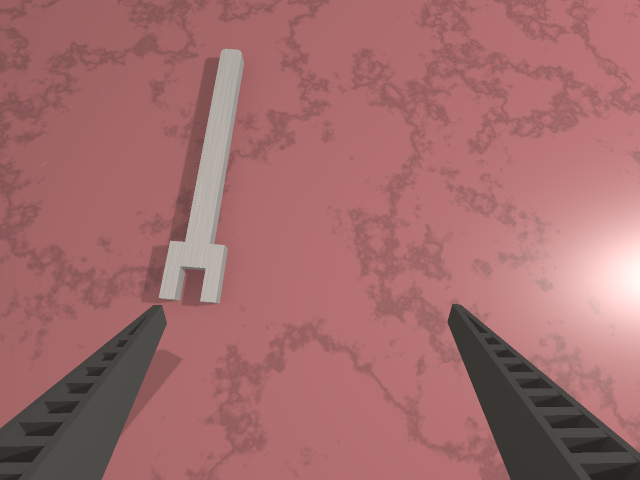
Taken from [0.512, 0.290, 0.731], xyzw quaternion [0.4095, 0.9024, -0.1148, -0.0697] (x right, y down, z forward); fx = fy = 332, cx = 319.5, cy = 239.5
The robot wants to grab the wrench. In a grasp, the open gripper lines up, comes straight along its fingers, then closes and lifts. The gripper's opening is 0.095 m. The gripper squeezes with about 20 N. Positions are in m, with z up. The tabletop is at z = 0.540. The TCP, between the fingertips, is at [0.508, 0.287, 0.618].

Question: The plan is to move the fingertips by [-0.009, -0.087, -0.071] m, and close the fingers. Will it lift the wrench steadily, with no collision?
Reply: Yes.

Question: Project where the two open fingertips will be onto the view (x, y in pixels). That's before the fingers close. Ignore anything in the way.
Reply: [125, 207] and [289, 208]

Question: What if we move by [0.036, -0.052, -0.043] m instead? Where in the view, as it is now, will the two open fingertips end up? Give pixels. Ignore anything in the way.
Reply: [65, 304] and [275, 303]

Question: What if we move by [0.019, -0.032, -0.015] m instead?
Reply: [84, 298] and [338, 297]
